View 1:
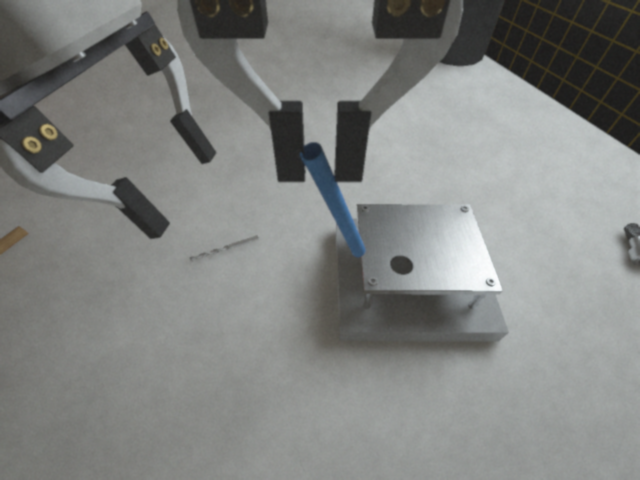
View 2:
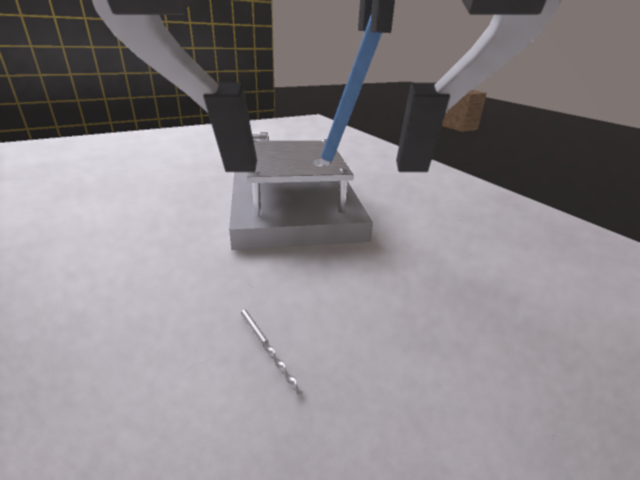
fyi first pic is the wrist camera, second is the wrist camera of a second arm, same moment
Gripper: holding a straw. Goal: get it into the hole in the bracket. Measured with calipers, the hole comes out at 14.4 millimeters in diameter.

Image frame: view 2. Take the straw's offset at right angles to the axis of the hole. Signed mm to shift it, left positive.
4 mm
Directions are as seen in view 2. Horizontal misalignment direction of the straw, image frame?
right
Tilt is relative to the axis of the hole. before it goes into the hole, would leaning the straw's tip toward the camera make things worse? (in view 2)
no
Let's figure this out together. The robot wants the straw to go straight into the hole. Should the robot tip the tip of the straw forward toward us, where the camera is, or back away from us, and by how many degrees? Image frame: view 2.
Forward toward us, 14 degrees.
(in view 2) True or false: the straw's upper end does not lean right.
false
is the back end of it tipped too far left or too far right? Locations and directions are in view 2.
right
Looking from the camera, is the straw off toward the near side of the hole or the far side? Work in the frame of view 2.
Near side
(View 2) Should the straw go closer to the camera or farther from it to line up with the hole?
Farther
